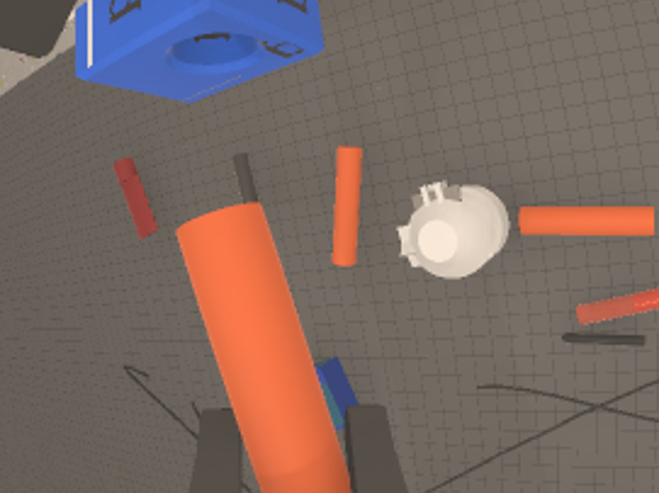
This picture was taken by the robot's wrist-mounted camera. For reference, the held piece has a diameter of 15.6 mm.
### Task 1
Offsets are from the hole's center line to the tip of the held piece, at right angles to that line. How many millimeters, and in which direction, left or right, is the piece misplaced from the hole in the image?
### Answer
1.7 mm, left
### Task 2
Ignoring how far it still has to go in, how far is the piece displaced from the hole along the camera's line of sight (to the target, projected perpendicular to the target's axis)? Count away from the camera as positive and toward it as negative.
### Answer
+2.0 mm
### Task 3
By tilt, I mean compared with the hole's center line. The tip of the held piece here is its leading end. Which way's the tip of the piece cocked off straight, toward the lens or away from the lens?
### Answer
Away
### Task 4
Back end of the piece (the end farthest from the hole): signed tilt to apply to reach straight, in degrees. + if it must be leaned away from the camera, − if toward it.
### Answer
3°
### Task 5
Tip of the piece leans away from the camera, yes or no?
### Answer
Yes
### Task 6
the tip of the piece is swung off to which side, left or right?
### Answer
left
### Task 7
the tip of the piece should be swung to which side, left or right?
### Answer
right
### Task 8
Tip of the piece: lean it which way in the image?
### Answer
Right
